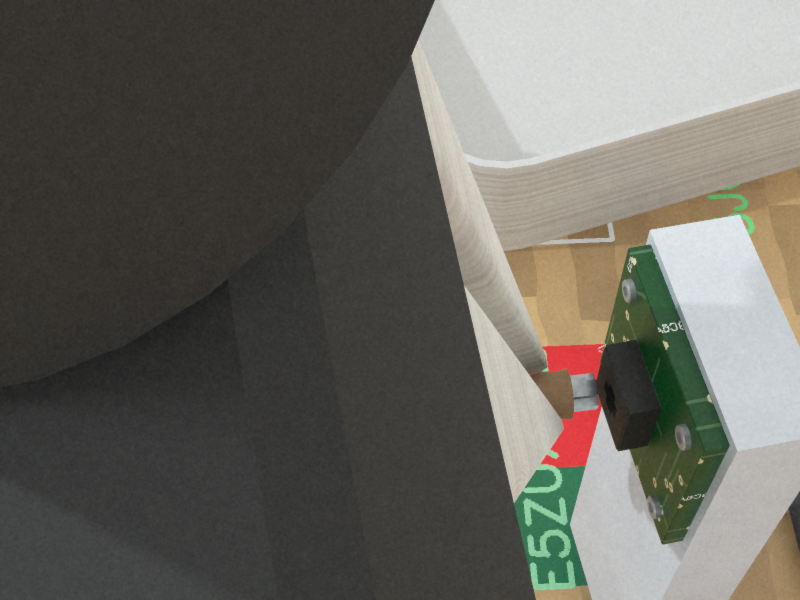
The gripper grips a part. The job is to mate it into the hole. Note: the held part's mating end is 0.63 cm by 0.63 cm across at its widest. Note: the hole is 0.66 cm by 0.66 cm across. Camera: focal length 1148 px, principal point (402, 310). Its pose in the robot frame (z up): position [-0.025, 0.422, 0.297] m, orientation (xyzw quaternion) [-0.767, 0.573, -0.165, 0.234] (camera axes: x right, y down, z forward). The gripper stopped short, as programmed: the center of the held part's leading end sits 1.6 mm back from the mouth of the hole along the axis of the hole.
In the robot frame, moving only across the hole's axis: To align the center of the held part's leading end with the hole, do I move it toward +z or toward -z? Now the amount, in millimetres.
1.8 mm +z
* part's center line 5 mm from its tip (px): (569, 394)
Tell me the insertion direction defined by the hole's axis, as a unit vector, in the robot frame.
[0.47, -0.88, 0.00]
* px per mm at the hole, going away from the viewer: 1.4
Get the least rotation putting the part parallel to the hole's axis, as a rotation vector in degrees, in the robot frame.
[3, 1, 5]
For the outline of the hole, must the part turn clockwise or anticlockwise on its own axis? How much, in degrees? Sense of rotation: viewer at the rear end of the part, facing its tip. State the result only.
14° anticlockwise
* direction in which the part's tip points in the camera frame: [0.99, -0.12, 0.00]
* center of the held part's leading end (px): (595, 390)
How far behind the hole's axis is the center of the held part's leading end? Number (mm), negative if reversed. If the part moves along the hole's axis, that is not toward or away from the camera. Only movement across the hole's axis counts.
3.0
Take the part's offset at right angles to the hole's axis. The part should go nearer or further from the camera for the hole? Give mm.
Nearer, 3.0 mm.
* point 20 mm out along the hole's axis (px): (504, 418)
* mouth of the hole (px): (610, 399)
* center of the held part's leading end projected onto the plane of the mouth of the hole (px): (604, 389)
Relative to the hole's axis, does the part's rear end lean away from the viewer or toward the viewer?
away
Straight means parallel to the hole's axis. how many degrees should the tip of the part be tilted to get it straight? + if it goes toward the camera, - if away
-5°
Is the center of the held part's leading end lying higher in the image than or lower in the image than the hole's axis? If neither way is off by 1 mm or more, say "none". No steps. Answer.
higher
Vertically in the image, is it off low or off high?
High
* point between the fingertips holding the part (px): (523, 402)
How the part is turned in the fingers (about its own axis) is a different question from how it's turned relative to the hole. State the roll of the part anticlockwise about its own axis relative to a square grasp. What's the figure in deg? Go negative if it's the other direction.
0
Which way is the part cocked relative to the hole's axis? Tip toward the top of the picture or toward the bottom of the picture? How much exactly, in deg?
3° down
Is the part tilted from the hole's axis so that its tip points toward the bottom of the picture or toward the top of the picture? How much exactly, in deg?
3° down
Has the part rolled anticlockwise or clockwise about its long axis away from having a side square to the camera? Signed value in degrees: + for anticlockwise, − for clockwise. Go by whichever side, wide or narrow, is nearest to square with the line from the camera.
13
